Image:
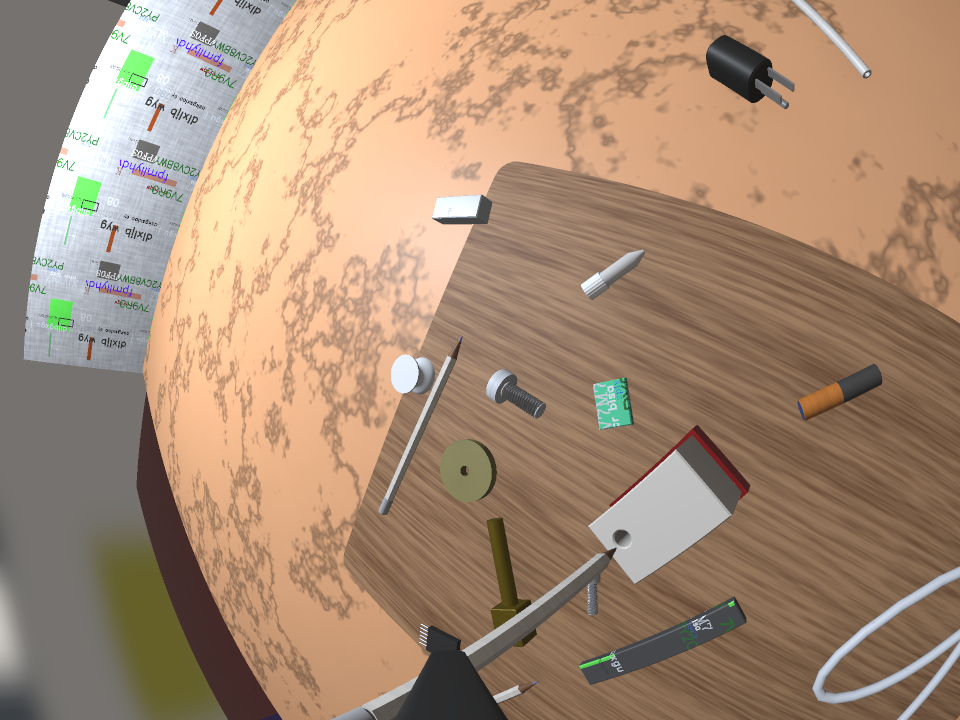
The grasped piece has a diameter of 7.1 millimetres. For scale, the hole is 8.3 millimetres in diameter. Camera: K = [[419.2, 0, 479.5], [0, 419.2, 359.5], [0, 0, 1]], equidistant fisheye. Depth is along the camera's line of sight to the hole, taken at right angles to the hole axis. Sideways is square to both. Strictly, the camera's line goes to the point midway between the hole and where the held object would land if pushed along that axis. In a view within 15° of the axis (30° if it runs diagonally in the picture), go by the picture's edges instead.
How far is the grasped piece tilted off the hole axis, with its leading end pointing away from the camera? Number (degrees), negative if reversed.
+5
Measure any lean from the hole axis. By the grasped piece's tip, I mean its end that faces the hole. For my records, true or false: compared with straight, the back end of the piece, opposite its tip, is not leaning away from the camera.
True
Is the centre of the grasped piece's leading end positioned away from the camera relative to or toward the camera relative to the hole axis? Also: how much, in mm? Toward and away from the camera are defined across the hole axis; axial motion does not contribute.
away, 1.6 mm
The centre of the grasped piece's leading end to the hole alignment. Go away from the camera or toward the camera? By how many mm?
toward, 1.6 mm
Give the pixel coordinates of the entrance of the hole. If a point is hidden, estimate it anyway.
[622, 539]
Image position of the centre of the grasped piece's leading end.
[616, 548]
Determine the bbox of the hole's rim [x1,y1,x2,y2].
[613, 530, 630, 547]
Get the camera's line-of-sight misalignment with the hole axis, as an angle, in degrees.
33°
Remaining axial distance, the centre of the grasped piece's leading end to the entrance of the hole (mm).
6.0 mm
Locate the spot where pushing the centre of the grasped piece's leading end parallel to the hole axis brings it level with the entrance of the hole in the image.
[621, 542]
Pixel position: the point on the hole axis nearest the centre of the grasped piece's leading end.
[616, 544]
